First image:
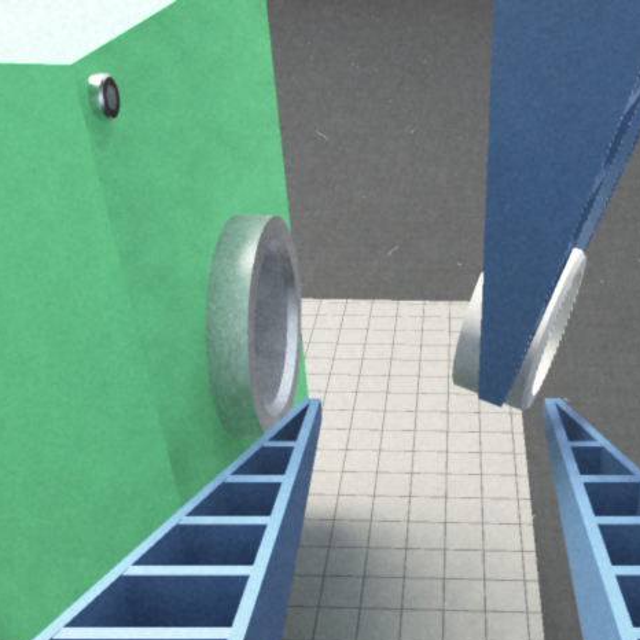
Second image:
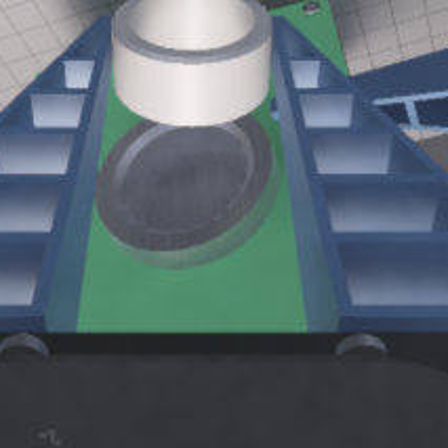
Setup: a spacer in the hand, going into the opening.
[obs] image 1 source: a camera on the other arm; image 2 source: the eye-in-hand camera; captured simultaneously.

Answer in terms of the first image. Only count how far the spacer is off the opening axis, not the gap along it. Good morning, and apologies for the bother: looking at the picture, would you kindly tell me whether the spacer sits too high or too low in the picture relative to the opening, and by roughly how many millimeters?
Too high, by 6 mm

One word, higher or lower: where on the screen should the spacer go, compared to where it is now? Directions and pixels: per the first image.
lower

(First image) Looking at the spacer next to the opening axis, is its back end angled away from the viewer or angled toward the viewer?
toward

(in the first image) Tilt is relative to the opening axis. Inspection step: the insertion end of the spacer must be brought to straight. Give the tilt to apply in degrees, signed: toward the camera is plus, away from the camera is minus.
11°

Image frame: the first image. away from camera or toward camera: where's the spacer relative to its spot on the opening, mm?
toward camera, 22 mm
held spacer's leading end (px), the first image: x=484, y=307
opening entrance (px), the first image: x=278, y=328
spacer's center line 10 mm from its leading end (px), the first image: x=533, y=325
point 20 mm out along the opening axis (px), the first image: x=367, y=332
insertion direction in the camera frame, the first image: [-1.00, -0.04, 0.05]
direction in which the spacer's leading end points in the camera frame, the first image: [-0.91, -0.36, 0.18]
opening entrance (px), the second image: x=181, y=170
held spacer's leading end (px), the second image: x=191, y=79
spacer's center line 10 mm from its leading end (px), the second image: x=191, y=37
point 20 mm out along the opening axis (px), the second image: x=156, y=120
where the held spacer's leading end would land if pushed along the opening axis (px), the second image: x=247, y=206
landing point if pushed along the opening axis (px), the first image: x=250, y=299
